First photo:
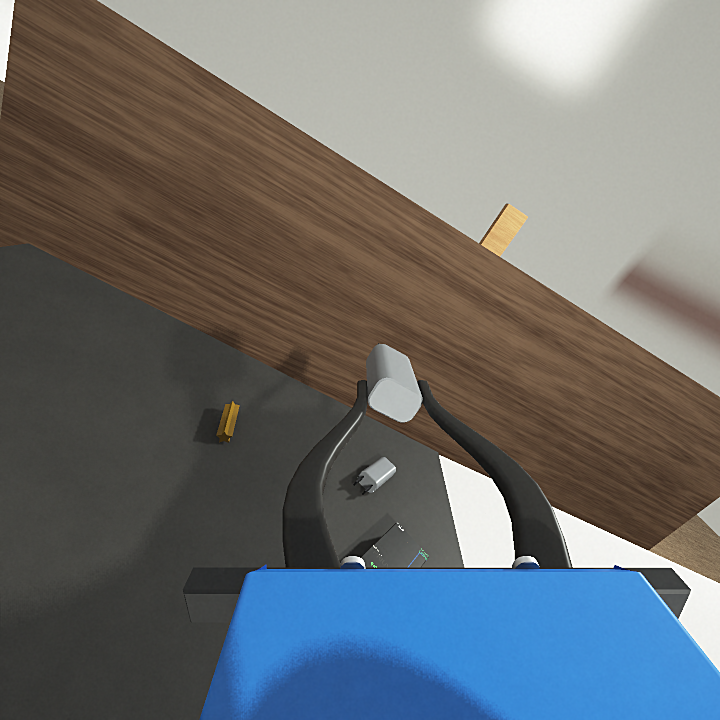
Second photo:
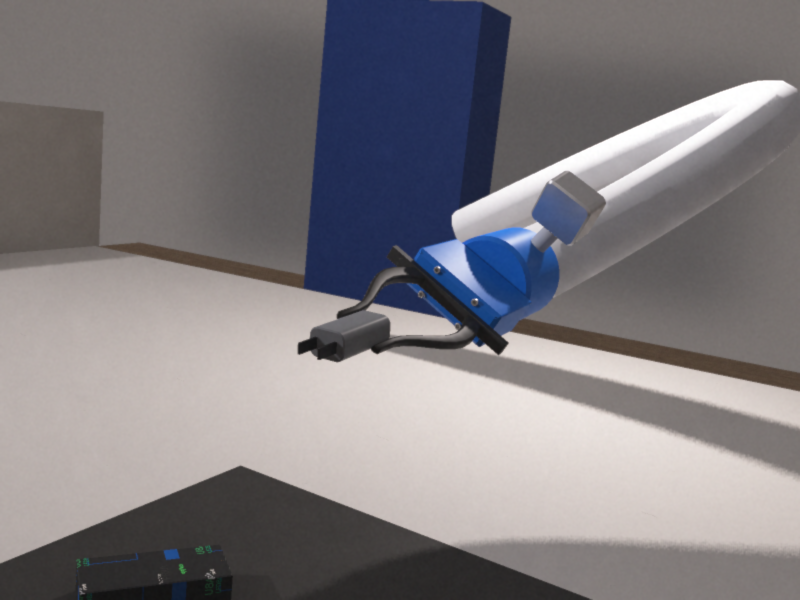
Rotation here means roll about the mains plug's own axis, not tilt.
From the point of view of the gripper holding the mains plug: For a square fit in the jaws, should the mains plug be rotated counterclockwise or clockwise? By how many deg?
29.5° counterclockwise

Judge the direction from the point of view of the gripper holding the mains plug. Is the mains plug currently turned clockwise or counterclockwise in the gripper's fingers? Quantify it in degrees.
29.5° clockwise

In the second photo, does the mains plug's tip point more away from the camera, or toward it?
Toward
